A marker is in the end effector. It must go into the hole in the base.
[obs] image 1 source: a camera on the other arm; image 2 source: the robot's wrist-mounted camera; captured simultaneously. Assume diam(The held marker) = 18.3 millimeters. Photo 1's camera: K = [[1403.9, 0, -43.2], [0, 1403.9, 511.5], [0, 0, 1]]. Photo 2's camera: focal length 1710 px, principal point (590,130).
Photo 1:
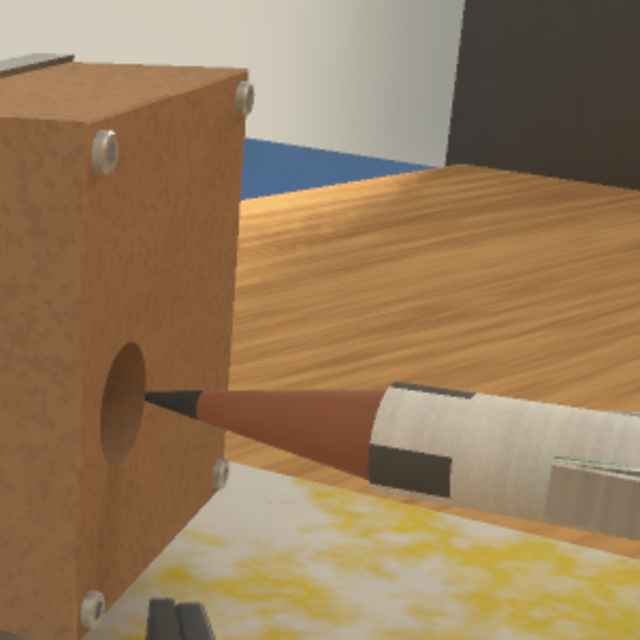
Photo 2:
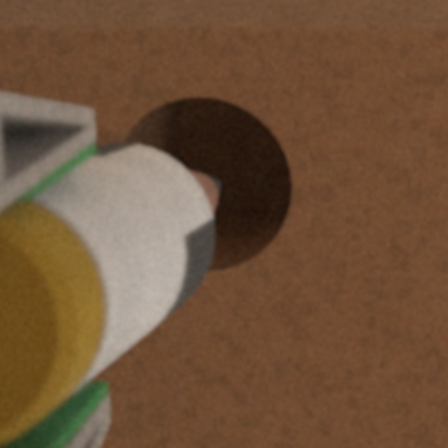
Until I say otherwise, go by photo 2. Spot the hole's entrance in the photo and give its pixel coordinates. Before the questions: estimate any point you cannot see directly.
(202,185)
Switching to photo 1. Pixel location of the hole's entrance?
(123,404)
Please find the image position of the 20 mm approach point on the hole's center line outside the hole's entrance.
(229,419)
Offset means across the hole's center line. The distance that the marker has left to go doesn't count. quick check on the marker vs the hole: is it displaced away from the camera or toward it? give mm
toward the camera, 1.8 mm
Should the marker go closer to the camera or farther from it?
Farther
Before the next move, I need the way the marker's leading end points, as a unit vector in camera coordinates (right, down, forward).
[-0.83, -0.19, 0.52]
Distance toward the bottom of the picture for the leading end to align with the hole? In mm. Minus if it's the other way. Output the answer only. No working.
2.0
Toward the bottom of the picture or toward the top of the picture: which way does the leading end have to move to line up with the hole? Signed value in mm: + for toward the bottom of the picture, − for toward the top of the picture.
2.0
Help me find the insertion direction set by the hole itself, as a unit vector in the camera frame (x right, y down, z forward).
[-0.89, -0.17, 0.43]
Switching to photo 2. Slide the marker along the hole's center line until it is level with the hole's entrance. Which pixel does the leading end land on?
(221,177)
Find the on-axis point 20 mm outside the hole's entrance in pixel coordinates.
(164,221)
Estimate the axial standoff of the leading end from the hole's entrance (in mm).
4.8
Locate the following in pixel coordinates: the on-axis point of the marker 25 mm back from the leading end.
(166,210)
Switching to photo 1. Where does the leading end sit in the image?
(146,396)
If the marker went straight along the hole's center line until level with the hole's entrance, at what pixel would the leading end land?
(122,392)
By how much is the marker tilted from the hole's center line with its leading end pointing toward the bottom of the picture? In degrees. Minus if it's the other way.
-1
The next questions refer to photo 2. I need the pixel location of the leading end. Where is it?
(213,185)
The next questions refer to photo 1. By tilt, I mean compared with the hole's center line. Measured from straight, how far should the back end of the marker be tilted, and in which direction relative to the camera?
6°, away from the camera
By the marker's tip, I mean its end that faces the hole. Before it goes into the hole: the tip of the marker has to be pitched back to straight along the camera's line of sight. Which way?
Toward the lens
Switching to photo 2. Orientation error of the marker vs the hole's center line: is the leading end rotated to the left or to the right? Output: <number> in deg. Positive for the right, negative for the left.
-1
